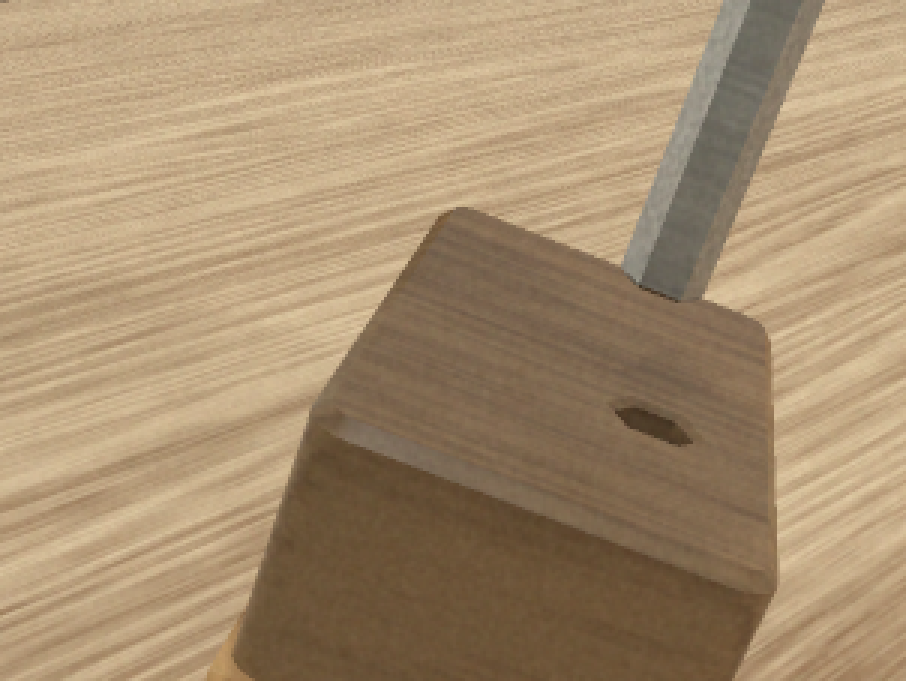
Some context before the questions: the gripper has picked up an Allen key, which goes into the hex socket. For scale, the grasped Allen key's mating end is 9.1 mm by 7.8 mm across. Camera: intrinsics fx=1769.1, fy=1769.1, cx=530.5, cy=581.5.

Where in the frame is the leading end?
(659, 287)
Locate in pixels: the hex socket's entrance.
(655, 420)
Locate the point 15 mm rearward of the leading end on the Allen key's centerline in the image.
(714, 149)
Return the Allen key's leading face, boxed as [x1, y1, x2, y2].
[626, 272, 692, 302]
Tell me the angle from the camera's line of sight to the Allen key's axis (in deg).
75
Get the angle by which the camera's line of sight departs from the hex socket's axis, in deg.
70
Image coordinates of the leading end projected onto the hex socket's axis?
(704, 305)
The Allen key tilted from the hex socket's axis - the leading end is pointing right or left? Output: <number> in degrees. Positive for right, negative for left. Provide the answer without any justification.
0
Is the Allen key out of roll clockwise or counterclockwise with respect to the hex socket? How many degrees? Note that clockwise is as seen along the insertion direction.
0°
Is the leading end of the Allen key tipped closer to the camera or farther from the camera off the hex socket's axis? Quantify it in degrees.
1° closer
